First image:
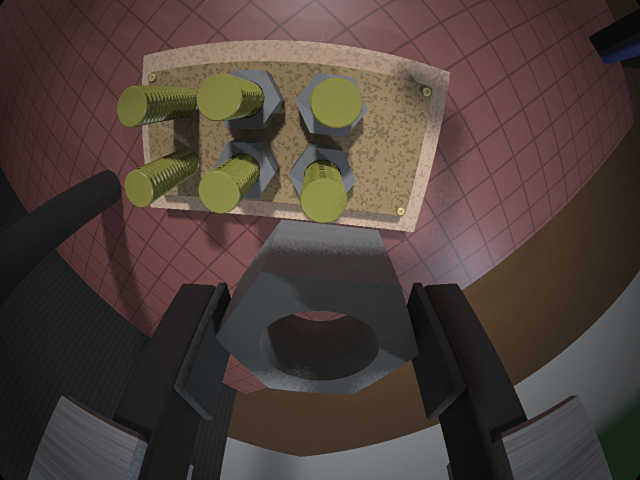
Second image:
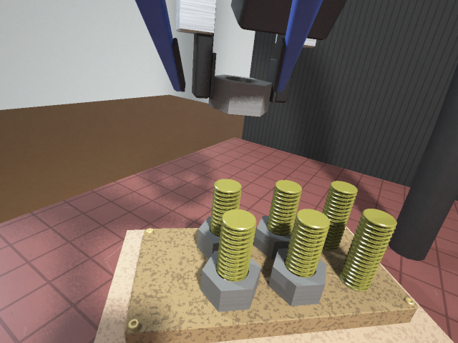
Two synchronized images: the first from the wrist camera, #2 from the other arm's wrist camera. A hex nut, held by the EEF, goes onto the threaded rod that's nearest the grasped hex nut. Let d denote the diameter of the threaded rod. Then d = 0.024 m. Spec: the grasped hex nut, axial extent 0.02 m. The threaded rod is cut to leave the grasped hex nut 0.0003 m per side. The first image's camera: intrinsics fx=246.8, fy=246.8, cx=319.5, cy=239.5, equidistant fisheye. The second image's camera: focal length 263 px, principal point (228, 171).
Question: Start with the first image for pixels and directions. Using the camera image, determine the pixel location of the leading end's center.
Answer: (320, 289)
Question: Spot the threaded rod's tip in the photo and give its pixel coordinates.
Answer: (323, 202)
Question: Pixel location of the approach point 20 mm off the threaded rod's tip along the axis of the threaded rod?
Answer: (324, 220)
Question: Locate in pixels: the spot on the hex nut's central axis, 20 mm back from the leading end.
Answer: (319, 350)
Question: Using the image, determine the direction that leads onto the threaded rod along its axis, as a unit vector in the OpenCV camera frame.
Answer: [0.00, -0.50, 0.86]
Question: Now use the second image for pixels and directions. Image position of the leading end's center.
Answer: (238, 108)
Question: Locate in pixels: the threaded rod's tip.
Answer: (228, 184)
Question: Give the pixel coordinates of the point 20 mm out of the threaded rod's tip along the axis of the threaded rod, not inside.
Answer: (230, 162)
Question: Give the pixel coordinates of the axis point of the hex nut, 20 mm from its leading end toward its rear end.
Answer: (242, 80)
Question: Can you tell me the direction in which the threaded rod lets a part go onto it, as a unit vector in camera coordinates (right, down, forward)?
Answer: [-0.10, 0.91, 0.41]
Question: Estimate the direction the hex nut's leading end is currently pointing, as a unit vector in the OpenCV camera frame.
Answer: [-0.12, 0.89, 0.43]
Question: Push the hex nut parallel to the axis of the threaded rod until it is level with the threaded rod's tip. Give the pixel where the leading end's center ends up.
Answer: (229, 184)
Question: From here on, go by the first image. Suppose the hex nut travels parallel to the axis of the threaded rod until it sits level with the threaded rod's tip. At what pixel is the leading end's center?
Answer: (320, 202)
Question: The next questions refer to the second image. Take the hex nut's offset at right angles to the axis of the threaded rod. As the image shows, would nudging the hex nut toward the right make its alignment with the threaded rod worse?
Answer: Yes
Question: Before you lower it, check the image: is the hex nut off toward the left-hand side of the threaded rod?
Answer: No
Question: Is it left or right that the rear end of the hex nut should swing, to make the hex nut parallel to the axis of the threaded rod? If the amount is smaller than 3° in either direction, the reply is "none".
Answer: none
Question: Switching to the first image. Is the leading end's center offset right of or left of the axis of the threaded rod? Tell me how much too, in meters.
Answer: left, 0.0015 m
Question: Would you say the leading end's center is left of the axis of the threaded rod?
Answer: yes
